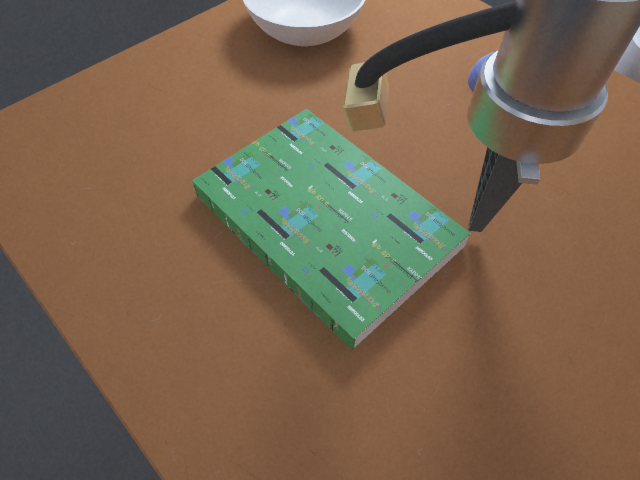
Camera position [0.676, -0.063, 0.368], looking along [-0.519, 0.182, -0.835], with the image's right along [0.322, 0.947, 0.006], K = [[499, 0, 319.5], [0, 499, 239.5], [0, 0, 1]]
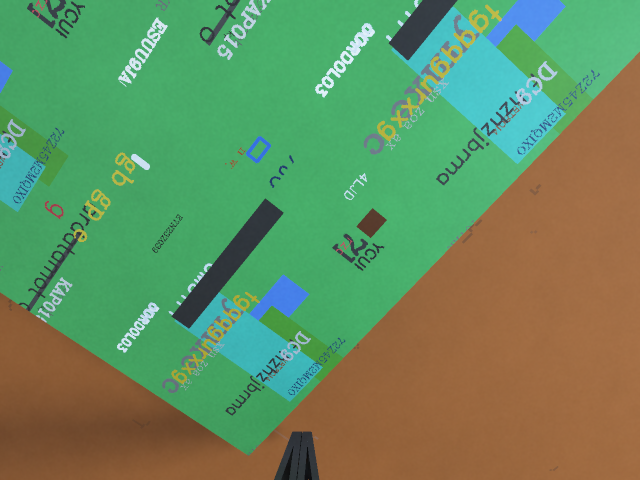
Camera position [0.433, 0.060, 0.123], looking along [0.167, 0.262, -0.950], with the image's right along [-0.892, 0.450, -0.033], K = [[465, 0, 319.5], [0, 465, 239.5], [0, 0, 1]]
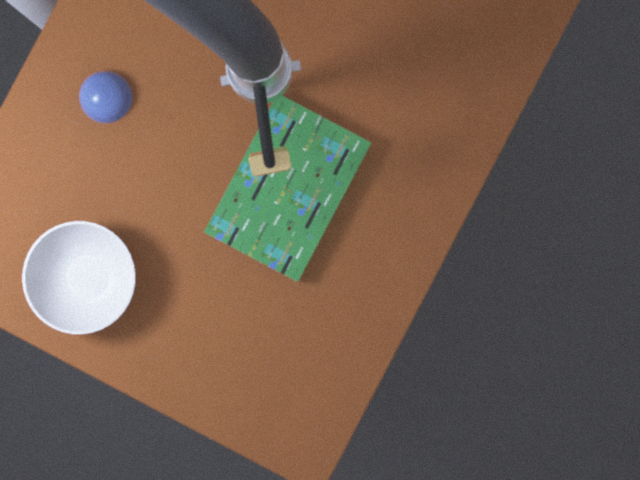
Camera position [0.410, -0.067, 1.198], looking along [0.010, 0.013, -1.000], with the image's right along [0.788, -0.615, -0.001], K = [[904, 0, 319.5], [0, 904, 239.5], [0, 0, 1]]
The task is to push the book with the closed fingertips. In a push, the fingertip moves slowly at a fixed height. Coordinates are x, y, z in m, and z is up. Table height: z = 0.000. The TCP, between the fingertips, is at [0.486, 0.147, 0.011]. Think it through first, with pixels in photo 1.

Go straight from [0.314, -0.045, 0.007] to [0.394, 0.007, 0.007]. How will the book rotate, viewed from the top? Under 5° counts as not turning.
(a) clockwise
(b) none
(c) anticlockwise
Center of mass: [326, 213]
Path: [216, 145] to [290, 192]
Looking along the push, its line passes 0.001 m left of the center of mass.
That leaves almost no lever to turn it.
Answer: b
